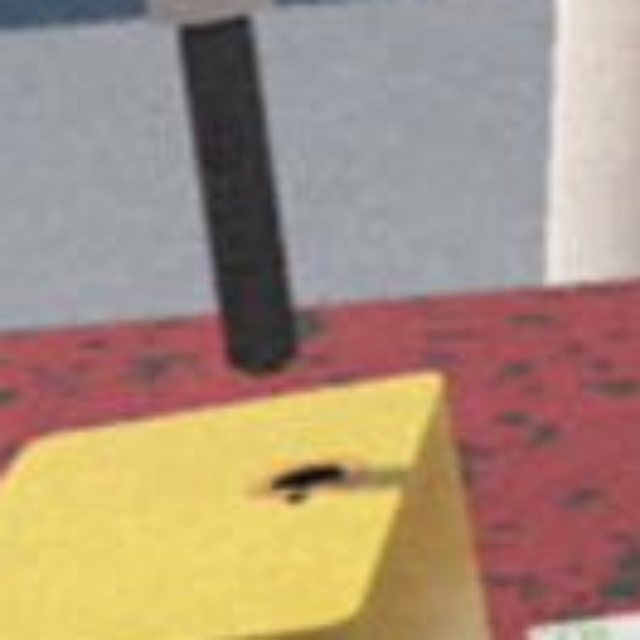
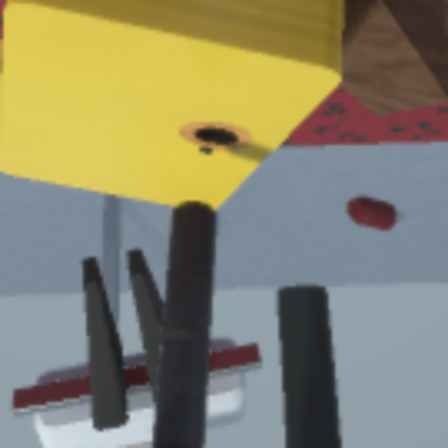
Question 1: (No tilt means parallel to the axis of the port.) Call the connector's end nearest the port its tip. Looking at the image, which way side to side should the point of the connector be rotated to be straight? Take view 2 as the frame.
Right
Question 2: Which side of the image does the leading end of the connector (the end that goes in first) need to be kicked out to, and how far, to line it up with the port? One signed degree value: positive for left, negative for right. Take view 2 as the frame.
-3°
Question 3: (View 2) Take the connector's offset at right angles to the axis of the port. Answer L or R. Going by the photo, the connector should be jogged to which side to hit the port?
R
